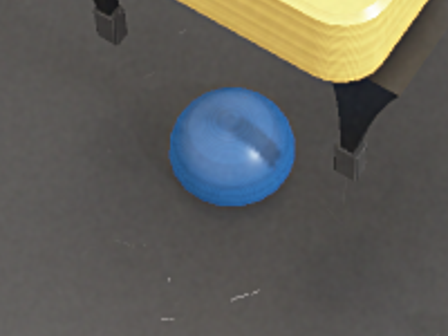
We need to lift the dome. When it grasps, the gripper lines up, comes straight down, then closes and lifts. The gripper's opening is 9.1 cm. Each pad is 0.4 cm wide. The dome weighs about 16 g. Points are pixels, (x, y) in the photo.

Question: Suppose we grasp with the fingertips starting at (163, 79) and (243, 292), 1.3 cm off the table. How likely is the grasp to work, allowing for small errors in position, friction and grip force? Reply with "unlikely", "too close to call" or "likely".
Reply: unlikely
